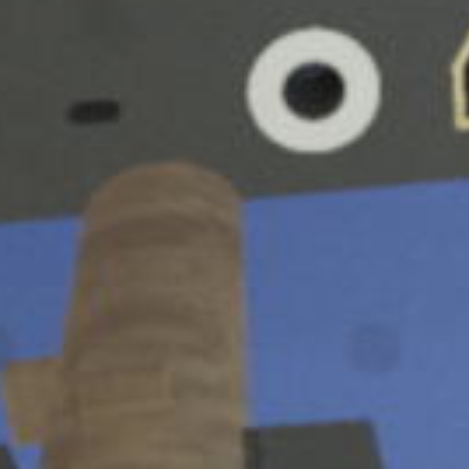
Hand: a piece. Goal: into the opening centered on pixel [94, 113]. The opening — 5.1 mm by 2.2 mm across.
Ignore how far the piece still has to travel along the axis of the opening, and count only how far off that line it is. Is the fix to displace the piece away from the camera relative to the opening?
No
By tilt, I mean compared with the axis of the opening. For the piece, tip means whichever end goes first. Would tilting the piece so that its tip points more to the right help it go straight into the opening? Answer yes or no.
no
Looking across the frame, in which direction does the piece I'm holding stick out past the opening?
To the right.
